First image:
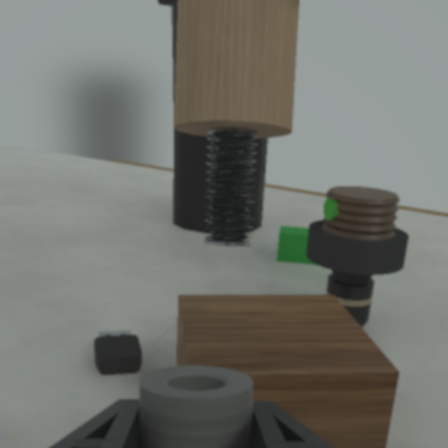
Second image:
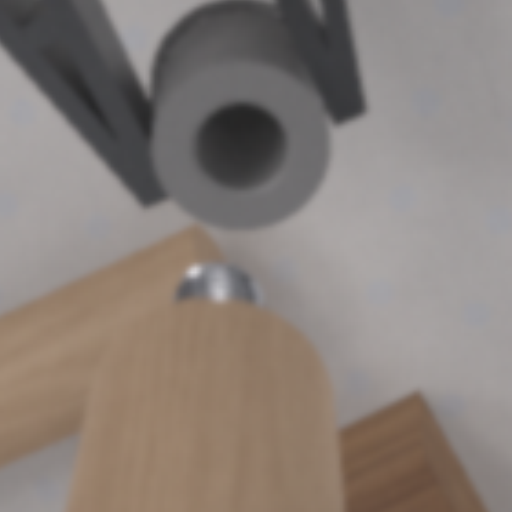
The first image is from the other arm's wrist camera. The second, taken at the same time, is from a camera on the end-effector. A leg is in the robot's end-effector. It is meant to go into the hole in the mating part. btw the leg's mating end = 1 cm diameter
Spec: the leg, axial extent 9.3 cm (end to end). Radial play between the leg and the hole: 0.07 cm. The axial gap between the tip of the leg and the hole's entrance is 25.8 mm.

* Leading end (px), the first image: (227, 244)
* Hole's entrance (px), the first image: (196, 380)
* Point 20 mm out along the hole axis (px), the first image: (198, 276)
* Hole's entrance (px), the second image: (241, 148)
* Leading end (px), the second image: (218, 301)
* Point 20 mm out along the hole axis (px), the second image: (243, 212)
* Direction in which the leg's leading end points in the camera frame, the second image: [0.03, -0.39, 0.92]
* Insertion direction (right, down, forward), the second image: [0.00, -0.39, 0.92]
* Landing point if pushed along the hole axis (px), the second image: (219, 208)
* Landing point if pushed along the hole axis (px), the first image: (224, 372)

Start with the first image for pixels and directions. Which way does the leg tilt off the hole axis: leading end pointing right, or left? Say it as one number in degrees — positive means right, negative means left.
-1

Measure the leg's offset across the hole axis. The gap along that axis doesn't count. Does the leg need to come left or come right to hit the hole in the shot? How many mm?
Left, 5.6 mm

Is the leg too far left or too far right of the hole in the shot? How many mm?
Right, 5.6 mm

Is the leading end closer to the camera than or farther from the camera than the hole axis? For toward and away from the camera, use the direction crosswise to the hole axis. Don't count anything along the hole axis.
Farther
